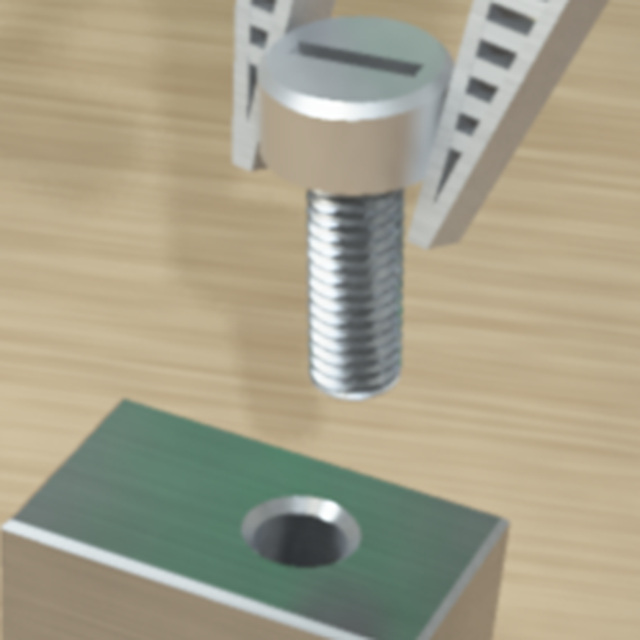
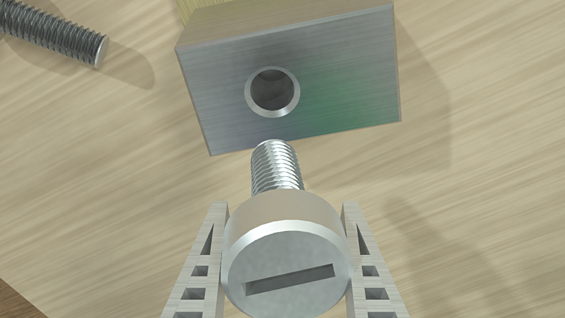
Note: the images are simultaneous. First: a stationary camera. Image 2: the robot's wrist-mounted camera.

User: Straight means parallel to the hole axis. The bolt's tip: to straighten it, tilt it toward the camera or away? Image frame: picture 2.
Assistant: Toward, by 4°.
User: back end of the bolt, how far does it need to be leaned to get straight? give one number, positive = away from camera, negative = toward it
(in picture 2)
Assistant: +4°
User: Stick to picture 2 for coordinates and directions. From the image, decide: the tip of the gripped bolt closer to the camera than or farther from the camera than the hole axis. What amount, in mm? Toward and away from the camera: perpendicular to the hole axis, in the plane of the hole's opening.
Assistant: 13 mm farther
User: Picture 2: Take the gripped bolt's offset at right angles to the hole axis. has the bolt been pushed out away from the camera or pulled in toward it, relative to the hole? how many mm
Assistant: pushed out away from the camera, 13 mm
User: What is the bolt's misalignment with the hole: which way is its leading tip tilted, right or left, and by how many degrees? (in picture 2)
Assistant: Left, 3 degrees
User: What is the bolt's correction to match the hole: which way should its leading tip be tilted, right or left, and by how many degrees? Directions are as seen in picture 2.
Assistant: Right, 3 degrees
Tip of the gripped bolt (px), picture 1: (355,375)
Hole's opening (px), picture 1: (301,531)
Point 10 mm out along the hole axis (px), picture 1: (305,483)
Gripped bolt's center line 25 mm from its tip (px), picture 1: (355,247)
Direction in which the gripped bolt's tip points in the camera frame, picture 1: [0.04, 0.71, 0.70]
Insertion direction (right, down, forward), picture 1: [-0.05, 0.73, 0.68]
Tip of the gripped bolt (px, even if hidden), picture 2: (273,159)
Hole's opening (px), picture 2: (272,92)
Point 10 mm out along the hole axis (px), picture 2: (272,104)
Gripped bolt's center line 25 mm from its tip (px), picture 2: (278,199)
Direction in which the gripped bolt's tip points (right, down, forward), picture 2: [-0.08, -0.46, 0.88]
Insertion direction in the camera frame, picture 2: [-0.03, -0.53, 0.85]
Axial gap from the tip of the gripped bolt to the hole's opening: 25 mm
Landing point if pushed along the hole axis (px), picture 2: (273,124)
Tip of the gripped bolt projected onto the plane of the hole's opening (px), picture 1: (342,497)
